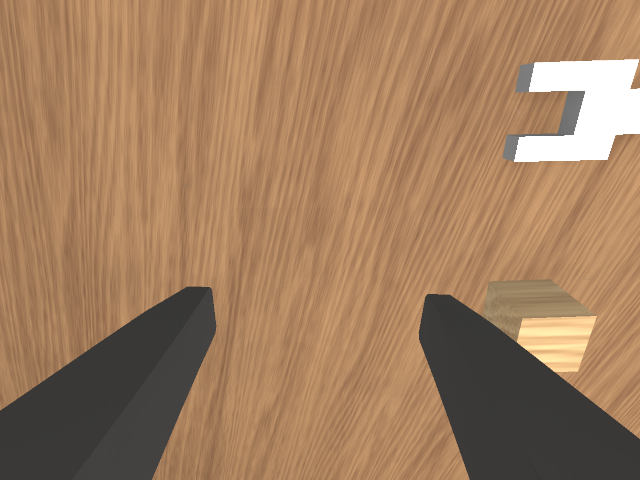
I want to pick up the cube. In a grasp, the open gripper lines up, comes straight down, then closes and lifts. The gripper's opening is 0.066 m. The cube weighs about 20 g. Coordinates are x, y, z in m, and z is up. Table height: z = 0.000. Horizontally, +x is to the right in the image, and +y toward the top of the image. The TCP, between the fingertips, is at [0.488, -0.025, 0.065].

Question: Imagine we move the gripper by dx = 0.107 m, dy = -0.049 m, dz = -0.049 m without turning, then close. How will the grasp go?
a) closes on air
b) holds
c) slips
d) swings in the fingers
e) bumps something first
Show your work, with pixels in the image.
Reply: Open fingertips: [464, 333] and [592, 337]
Their height above the table: 0.016 m
Way in: clear.
The fingers overlap it by 0.016 m from their tips.
Width at the pads: 0.032 m
Once gripped, the pads press on it head-on.
Weight: about 20 g
Center of mass: [530, 323], 0.009 m horizontally from the middle of where it's gripped
The pads can hold that.
Answer: b
